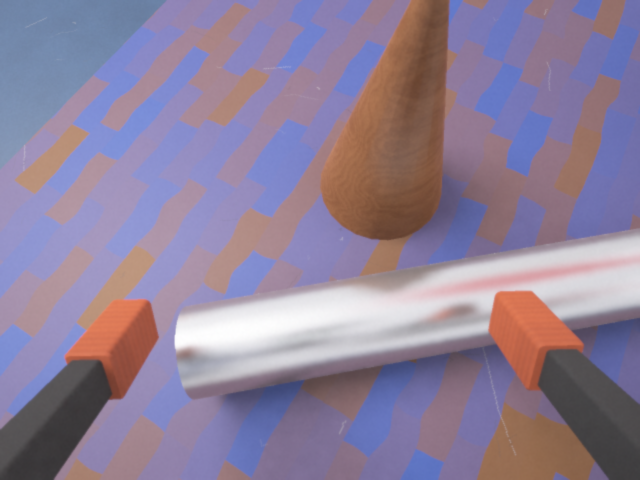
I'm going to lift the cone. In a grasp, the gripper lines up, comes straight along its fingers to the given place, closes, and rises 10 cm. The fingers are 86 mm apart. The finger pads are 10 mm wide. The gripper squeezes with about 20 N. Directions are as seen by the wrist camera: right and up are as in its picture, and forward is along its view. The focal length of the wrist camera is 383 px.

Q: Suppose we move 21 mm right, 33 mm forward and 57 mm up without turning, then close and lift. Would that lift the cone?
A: Yes.

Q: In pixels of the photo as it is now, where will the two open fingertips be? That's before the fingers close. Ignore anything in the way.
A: [257, 133] and [508, 127]
